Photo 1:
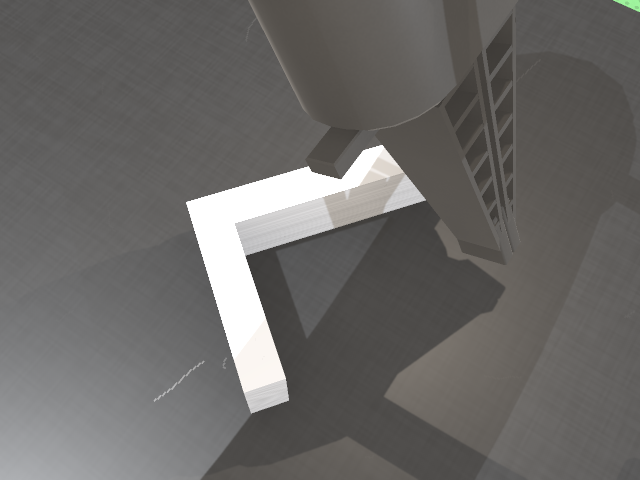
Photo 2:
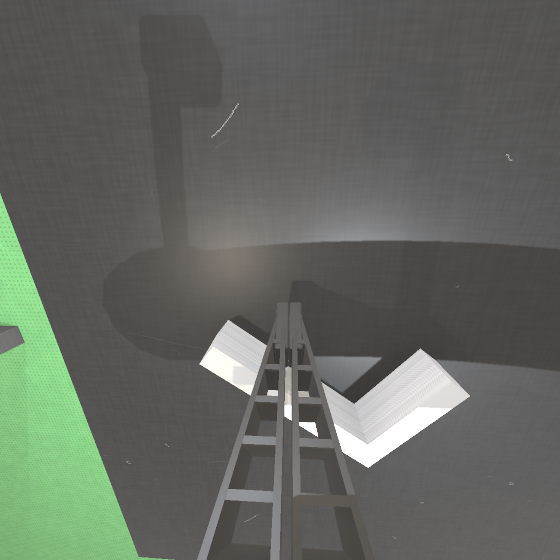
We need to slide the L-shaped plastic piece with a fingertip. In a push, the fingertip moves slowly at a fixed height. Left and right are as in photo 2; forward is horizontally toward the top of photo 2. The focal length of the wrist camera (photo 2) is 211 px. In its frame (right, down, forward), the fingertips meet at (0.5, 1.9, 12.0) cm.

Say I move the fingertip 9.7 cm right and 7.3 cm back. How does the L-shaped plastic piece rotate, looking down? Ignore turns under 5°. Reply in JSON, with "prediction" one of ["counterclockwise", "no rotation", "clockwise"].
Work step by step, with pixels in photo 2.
The push goes from (289, 313) to (435, 417).
In photo 2, it goes mostly right.
The center of mass is at (331, 395). Projected to the push's height, it's at (333, 401).
The push's line passes above the center of mass.
Pushing right, above the center of mass, turns it clockwise.
Answer: {"prediction": "clockwise"}
